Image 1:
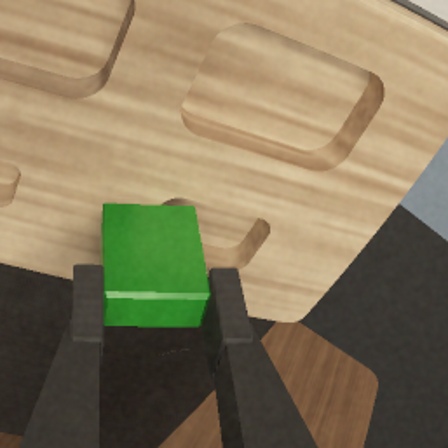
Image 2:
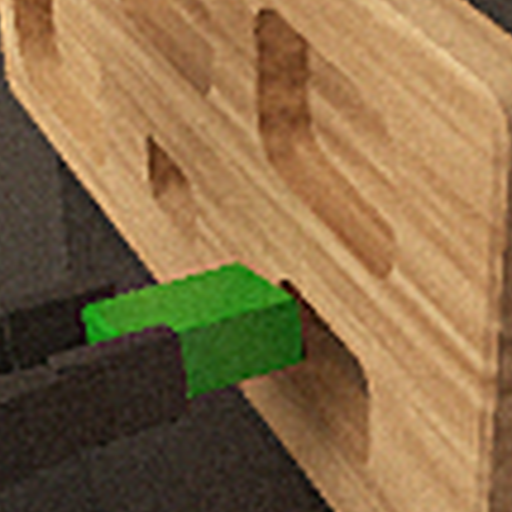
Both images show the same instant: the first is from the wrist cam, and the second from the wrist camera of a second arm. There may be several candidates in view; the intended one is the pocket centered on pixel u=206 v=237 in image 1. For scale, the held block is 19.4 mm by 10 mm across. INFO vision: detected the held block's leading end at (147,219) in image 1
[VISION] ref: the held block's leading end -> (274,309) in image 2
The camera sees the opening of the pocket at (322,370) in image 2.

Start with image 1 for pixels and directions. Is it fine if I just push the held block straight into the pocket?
No. Turn the held block 16° clockwise, as seen from its rear end. Shift the held block 12.3 mm right and 8.0 mm to the far side. Then push it straight in.
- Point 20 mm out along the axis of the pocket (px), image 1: (219,307)
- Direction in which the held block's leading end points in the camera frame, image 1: [0.00, -0.61, 0.79]
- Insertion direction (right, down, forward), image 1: [0.01, -0.61, 0.80]
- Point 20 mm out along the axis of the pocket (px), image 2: (188,412)
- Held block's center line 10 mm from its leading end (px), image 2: (210,328)
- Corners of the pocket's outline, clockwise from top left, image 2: (278,267), (370,373), (369,477), (280,367)
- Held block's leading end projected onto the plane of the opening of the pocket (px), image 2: (275,308)
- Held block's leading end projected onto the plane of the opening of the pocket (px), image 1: (147,218)
